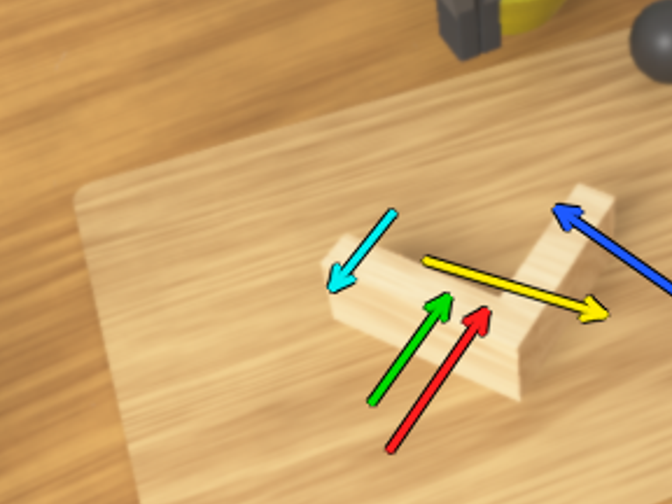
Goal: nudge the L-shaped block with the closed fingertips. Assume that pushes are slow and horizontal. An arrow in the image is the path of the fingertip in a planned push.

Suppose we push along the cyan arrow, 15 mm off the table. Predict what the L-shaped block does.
It slides, and turns counterclockwise by about 20° (seen from above).
